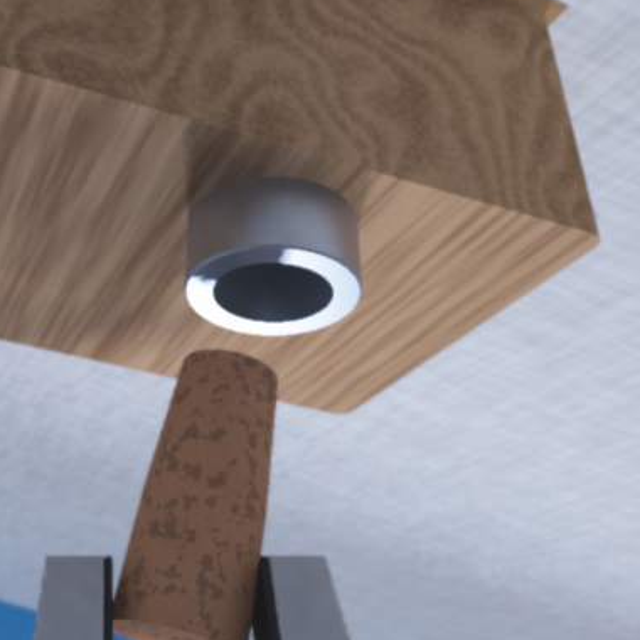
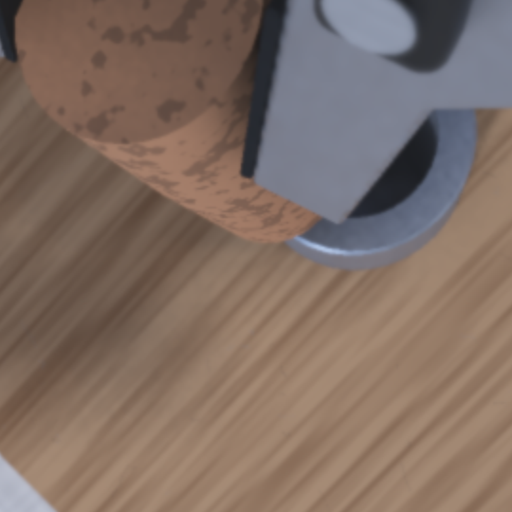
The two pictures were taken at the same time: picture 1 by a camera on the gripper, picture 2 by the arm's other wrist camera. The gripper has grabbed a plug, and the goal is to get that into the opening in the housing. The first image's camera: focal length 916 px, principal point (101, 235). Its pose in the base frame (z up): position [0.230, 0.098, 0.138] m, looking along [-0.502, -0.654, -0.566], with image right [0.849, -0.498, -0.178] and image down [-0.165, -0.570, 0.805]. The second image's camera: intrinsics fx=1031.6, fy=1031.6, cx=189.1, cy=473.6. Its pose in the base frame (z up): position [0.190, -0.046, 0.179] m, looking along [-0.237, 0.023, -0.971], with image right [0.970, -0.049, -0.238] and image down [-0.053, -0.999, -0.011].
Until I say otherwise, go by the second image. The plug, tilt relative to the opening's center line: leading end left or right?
Right

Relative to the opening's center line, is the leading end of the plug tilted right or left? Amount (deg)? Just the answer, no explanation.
Right, 9°

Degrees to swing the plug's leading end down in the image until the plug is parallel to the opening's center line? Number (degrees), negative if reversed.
-3

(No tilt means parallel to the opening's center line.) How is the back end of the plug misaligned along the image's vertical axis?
Tilted up

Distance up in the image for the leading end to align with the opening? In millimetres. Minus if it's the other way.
5.7

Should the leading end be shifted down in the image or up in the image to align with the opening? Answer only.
Up
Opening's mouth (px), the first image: (272, 294)
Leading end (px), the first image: (229, 372)
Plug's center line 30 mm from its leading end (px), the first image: (189, 574)
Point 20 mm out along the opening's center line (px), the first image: (273, 422)
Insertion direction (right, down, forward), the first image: [0.09, -0.83, 0.55]
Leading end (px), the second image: (272, 173)
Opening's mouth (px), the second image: (357, 137)
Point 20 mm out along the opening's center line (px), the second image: (353, 78)
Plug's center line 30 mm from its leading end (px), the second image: (176, 60)
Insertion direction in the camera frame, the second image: [0.18, -0.05, 0.98]
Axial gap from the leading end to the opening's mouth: 8.9 mm
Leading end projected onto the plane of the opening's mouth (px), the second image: (280, 192)
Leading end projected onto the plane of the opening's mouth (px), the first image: (230, 320)
